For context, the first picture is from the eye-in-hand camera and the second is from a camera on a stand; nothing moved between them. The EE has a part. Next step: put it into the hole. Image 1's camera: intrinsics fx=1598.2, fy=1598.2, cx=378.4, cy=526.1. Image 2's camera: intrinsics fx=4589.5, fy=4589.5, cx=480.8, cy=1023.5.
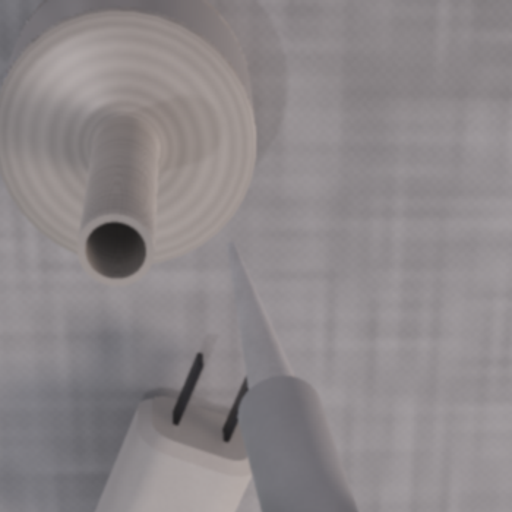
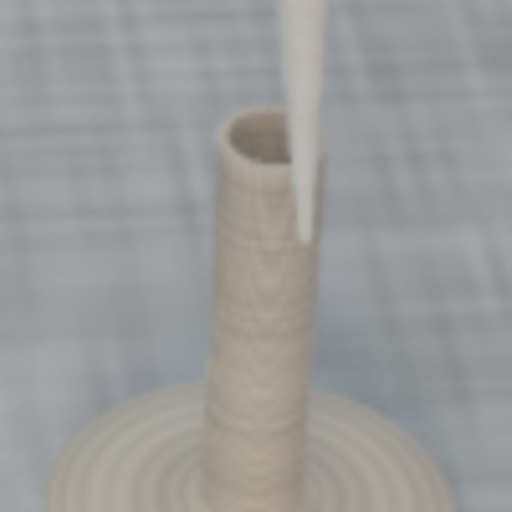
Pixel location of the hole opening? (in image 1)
(115, 250)
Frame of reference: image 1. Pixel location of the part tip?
(231, 246)
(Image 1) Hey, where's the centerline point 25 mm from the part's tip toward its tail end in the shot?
(252, 316)
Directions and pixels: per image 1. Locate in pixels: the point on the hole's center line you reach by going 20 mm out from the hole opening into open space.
(111, 297)
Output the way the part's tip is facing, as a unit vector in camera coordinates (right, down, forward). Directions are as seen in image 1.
[-0.20, -0.58, 0.79]
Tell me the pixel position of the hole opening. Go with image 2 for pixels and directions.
(272, 137)
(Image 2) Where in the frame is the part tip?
(305, 238)
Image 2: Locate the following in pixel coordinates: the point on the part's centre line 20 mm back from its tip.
(303, 106)
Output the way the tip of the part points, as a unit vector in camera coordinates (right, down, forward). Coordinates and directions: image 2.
[-0.02, 0.59, 0.80]
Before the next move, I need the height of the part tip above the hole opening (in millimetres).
0
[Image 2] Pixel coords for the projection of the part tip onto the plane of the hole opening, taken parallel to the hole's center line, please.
(305, 240)
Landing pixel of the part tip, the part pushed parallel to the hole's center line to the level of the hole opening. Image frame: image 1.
(231, 245)
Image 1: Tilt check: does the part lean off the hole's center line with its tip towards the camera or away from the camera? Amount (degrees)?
4° towards
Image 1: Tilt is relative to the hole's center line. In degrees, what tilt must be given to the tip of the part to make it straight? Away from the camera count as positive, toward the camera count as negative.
+4°
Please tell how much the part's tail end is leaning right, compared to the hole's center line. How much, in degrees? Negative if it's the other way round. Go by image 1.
6
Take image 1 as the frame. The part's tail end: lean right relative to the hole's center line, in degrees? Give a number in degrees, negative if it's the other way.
6
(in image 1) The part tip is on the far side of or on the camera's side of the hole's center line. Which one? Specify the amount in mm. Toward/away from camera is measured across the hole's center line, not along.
2 mm to the camera's side
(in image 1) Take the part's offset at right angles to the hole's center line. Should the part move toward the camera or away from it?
away
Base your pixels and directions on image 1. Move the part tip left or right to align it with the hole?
Left
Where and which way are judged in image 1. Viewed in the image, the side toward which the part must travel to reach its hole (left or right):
Left
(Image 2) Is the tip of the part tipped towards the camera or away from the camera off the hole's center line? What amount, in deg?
7° away
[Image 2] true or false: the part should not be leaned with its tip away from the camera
true
